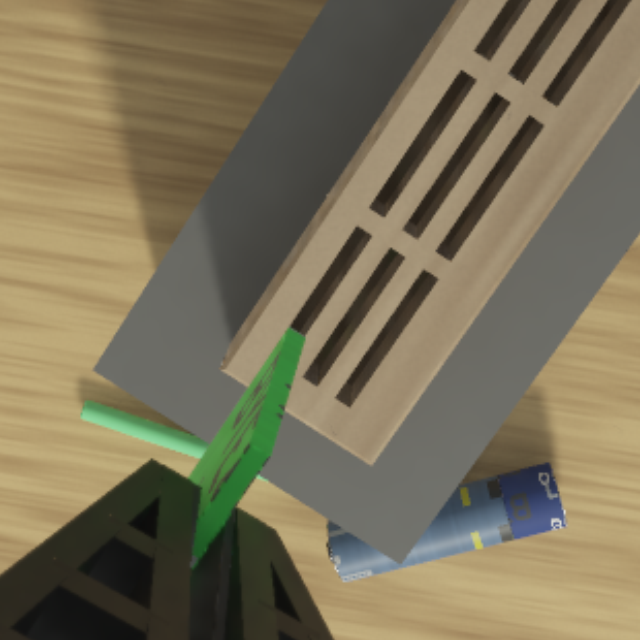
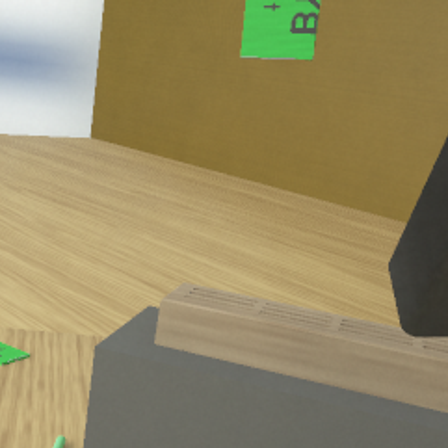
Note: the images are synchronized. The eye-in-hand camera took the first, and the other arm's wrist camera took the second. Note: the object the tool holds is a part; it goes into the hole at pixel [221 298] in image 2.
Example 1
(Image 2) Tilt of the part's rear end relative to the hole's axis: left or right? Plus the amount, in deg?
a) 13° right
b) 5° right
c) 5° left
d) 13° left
c

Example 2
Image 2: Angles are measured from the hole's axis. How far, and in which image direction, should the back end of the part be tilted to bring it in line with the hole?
5° to the right

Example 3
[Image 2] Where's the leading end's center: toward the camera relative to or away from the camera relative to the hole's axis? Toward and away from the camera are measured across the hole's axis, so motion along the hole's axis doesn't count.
Away

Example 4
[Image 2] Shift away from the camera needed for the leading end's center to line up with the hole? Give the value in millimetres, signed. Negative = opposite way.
-12.4

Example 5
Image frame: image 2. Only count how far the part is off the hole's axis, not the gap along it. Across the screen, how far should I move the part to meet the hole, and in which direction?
3.2 mm to the left

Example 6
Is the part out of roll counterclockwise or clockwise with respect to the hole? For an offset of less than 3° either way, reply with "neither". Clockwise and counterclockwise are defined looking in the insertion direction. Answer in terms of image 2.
neither

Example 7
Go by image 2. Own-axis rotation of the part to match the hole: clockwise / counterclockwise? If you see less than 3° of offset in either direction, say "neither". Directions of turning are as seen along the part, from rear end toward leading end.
neither
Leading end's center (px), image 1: [237, 421]
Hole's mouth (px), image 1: [353, 318]
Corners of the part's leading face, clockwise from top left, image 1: [289, 325], [306, 336], [187, 512], [170, 502]
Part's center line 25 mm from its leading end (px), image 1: [199, 522]
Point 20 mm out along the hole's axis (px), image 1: [349, 350]
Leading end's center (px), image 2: [276, 59]
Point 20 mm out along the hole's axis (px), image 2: [231, 244]
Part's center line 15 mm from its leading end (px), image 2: [282, 8]
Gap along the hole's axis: 80.4 mm
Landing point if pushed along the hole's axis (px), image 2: [231, 291]
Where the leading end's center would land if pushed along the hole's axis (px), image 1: [287, 268]

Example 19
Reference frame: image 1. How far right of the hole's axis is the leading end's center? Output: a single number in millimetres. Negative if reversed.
-10.2

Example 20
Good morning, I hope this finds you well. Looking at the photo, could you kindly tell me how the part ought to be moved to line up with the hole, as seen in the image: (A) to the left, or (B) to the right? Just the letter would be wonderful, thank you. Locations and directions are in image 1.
B

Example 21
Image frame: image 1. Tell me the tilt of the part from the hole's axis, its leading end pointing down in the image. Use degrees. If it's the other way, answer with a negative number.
-4
